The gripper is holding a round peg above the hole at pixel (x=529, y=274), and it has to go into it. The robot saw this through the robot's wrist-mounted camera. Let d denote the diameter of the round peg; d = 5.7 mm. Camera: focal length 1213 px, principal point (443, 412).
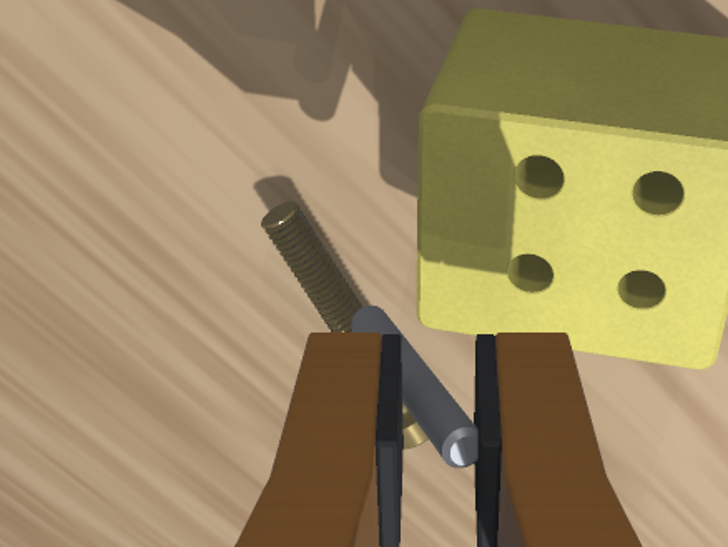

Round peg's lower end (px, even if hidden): (368, 321)
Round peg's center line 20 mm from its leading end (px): (408, 375)
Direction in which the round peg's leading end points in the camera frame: [-0.33, -0.44, 0.83]
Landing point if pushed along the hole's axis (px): (387, 272)
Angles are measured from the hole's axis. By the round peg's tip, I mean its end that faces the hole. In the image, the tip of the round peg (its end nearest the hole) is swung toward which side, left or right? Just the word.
left
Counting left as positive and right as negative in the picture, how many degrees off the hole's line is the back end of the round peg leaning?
-25.8°
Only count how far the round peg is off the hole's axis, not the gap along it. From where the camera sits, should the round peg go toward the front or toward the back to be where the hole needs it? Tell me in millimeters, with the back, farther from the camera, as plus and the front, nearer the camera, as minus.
-9 mm
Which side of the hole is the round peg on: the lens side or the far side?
the far side
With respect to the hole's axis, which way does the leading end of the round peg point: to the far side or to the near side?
Far side
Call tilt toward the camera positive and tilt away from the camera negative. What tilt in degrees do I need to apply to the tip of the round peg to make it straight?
+24.1°
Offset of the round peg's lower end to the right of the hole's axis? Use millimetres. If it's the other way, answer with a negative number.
-21
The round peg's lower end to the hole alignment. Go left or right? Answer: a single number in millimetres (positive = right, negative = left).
+21
